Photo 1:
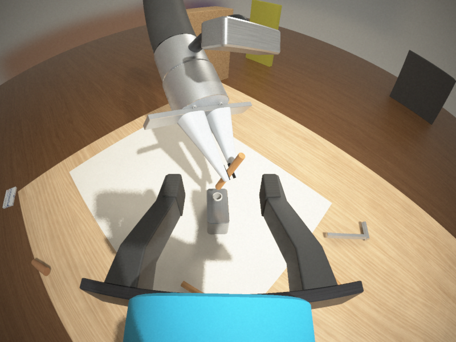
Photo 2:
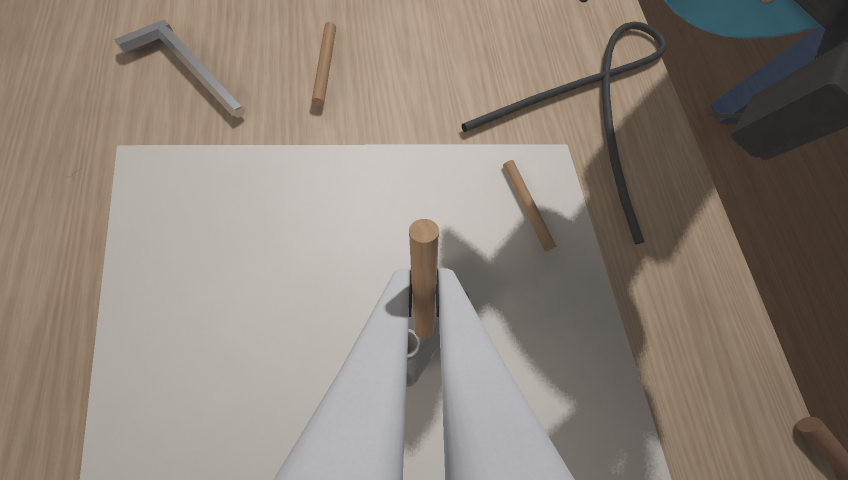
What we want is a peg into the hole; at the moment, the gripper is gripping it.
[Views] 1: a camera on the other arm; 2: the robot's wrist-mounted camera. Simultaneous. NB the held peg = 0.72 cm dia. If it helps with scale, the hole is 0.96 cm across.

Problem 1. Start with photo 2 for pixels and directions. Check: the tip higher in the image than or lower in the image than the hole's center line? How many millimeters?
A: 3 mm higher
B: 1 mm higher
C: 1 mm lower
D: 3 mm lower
A
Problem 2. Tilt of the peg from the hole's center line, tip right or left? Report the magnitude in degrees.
right, 13°
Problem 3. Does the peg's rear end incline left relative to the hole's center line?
yes
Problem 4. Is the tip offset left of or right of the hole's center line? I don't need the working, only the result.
right
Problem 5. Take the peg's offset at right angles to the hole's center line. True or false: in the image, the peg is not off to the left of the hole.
True
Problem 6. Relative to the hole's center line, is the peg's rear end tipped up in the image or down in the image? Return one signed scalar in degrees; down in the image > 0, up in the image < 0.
-16
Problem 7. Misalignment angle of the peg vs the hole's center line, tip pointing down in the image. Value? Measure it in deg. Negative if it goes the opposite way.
16
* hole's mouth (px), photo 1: [217, 196]
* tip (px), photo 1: [218, 187]
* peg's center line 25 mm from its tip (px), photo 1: [227, 175]
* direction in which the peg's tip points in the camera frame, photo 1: [-0.40, 0.54, 0.74]
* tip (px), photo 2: [423, 329]
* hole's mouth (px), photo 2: [406, 343]
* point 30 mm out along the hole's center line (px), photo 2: [422, 335]
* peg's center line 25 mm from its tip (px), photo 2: [423, 297]
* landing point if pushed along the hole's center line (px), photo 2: [411, 335]
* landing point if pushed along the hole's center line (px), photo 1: [217, 198]
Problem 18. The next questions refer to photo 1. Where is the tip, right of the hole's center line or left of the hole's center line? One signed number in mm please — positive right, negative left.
0
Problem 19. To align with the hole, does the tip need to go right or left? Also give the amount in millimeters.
0 mm
